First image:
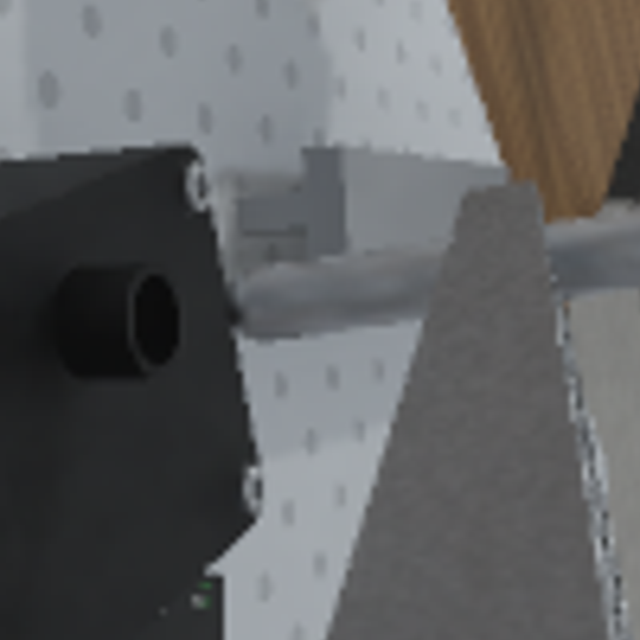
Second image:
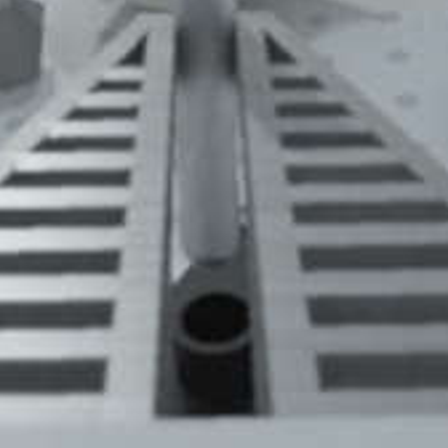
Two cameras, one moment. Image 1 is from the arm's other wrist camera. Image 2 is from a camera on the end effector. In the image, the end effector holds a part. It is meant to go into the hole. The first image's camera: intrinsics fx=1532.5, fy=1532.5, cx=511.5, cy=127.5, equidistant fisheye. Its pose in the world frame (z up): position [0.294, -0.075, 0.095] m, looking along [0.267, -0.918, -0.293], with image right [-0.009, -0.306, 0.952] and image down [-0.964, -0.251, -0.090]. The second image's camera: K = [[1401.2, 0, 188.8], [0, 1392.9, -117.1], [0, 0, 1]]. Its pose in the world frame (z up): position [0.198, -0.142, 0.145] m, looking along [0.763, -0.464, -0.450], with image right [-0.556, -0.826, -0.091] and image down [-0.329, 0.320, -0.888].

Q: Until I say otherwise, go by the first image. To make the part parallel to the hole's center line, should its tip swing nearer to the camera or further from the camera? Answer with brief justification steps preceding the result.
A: If it were straight, the part would be seen about 62° from end-on
It's seen about 72° from end-on
Its back end leans 72 - 62 = 10° further from the camera, so its tip points nearer to the camera
So: Further
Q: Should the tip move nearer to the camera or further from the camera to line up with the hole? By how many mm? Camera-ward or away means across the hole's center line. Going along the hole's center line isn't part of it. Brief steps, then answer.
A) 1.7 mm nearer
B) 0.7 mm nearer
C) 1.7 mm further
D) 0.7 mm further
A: The first image: tip at [228, 309], hole at [157, 320]
The second image: tip at [210, 264], hole at [216, 317]
Let g be the gap along the axis, d the offset away from the first image's camera, and s the offset downward in the first image
s ≈ -0.8 mm
In the first image it looks 7.3 mm out along the axis: 0.86 g + 0.51 d = 7.3
In the second image it looks 0.0 mm across the axis (right is positive): 0.77 d + 0.64 s = 0.0
Solving: g = 8.1 mm, d = 0.7 mm
So: B
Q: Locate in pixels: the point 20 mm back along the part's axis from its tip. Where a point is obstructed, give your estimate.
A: [419, 282]
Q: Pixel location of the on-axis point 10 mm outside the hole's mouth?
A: [241, 316]
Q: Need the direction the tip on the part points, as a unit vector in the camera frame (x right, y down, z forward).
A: [-0.98, 0.16, 0.11]
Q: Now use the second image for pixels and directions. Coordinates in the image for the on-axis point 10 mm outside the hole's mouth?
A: [209, 258]
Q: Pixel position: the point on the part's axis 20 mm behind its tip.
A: [207, 122]
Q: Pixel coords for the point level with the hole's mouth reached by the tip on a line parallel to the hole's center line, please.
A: [215, 311]
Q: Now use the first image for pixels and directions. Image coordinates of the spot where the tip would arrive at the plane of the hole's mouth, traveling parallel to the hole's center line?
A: [160, 312]
